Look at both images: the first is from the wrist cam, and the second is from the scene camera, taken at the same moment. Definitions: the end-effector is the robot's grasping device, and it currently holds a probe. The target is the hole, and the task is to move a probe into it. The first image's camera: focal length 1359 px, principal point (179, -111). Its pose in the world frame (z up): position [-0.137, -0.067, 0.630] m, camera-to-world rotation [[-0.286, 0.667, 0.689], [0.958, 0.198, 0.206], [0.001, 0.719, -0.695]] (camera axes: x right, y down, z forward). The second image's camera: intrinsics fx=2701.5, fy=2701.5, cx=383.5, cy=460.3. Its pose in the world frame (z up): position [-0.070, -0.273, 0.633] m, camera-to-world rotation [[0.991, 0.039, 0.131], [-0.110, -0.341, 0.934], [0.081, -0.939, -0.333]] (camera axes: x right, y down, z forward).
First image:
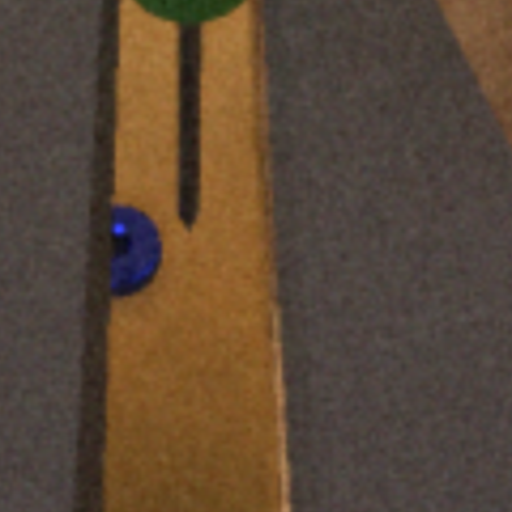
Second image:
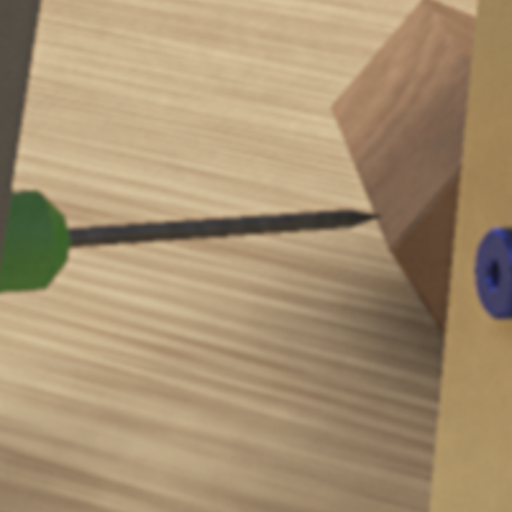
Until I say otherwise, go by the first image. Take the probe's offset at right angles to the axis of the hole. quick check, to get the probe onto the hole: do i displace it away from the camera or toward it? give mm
away from the camera, 4 mm
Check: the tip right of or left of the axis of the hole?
right
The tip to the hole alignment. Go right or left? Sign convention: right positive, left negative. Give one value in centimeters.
-0.6
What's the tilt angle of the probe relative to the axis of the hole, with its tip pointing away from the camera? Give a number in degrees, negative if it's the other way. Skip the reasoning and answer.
-2
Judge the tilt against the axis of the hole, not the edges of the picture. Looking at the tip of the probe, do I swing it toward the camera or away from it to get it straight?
Away
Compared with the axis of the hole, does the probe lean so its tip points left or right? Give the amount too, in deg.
left, 1°
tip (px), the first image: (188, 230)
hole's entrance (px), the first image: (114, 242)
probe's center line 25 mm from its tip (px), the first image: (189, 39)
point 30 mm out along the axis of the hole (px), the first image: (96, 40)
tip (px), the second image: (379, 216)
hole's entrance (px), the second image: (492, 273)
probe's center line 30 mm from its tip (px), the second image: (60, 238)
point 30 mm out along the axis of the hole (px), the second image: (179, 286)
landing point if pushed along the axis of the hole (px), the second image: (464, 213)
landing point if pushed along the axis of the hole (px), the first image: (189, 279)
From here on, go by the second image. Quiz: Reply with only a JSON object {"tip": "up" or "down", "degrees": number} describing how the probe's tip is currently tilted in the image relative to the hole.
{"tip": "up", "degrees": 2}
